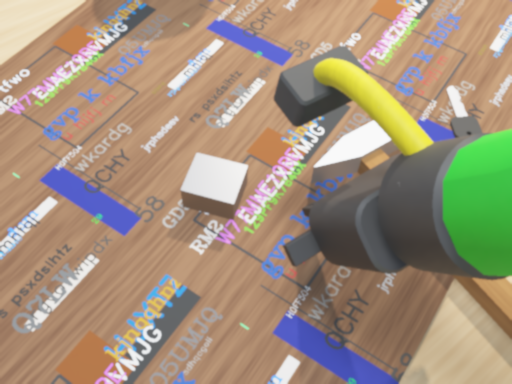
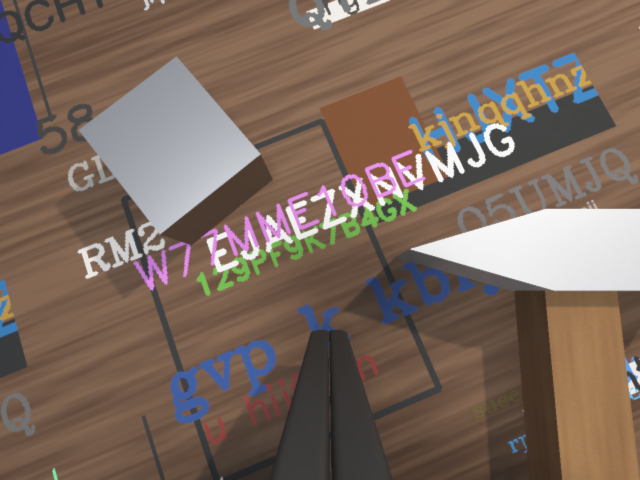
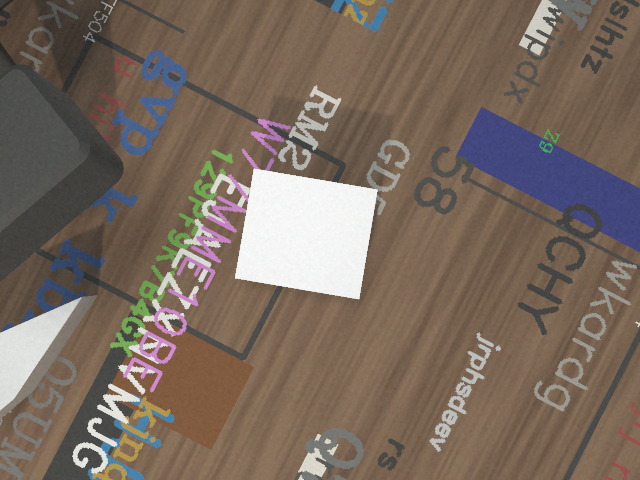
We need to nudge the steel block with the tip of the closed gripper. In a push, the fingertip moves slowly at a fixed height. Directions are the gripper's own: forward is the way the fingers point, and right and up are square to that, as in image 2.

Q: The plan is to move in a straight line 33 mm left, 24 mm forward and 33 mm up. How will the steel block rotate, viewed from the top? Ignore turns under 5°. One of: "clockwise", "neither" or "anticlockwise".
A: neither
